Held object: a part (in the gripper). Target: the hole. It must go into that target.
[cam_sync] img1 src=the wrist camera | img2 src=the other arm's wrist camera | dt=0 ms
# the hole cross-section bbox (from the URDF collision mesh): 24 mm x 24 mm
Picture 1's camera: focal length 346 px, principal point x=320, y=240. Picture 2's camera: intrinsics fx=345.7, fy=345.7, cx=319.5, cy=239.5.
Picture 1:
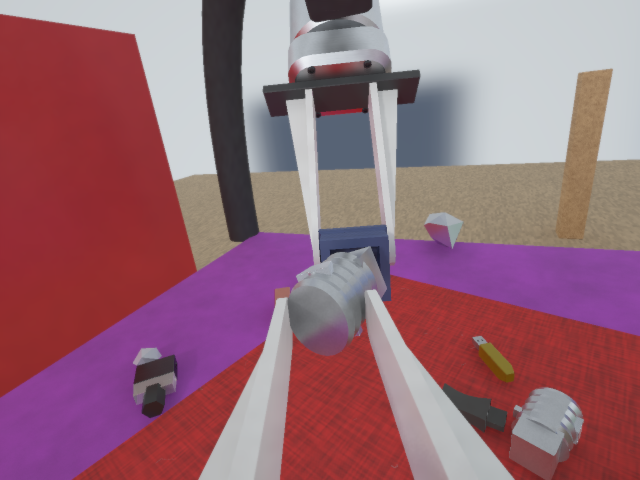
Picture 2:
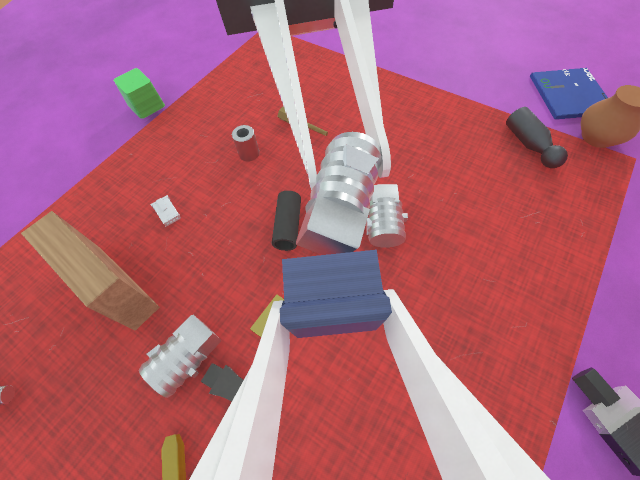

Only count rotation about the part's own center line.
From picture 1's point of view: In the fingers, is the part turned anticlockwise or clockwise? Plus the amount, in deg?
anticlockwise, 19.4 deg
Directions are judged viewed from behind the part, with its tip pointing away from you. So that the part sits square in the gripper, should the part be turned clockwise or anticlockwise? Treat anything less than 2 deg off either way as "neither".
clockwise
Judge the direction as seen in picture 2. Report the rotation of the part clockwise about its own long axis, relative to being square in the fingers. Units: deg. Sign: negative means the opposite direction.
19.4
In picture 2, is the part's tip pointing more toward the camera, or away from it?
toward
